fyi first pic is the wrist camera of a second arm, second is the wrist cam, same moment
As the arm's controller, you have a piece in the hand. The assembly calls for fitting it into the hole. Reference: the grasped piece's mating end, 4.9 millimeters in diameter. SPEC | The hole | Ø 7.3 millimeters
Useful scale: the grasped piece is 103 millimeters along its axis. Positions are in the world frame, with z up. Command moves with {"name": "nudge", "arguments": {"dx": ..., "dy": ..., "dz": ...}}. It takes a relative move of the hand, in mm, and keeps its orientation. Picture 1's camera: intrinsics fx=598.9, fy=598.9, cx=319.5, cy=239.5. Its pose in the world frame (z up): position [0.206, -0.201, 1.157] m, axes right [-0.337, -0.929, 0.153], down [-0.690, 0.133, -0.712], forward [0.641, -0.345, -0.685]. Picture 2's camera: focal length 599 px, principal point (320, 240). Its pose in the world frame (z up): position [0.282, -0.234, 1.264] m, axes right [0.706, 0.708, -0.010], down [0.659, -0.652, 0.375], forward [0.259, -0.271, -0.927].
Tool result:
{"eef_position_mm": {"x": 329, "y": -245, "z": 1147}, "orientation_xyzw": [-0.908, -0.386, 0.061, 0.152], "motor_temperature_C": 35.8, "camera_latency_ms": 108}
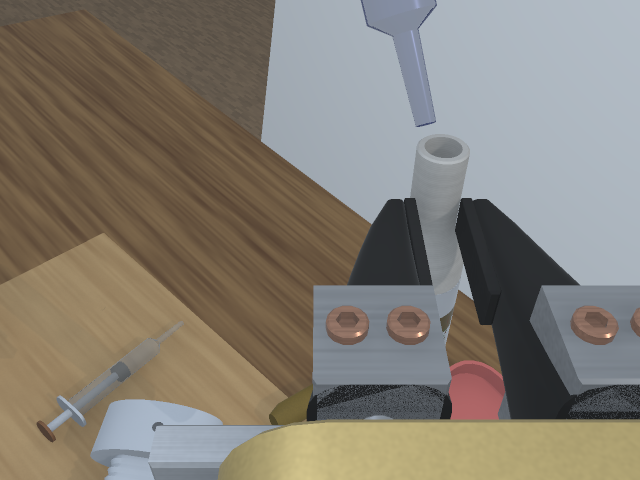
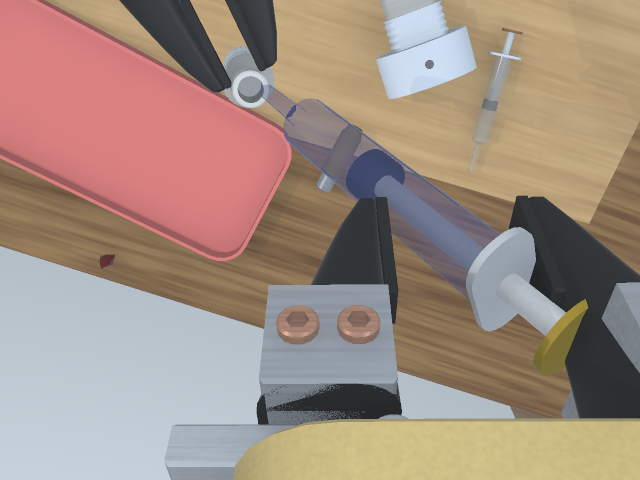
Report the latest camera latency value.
108 ms
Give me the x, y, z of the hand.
{"x": 329, "y": -245, "z": 1147}
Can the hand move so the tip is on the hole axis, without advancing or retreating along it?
{"name": "nudge", "arguments": {"dx": -3, "dy": -3, "dz": 1}}
